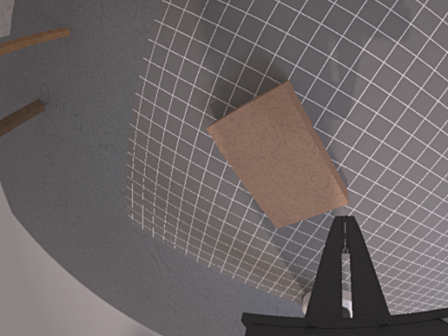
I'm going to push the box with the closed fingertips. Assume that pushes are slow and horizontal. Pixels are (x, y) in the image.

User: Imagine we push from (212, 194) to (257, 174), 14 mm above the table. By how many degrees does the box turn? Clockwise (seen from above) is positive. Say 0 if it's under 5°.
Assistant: 0

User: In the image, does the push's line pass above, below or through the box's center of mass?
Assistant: Through it

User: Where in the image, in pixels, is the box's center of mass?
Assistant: (280, 162)

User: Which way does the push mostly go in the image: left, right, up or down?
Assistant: right
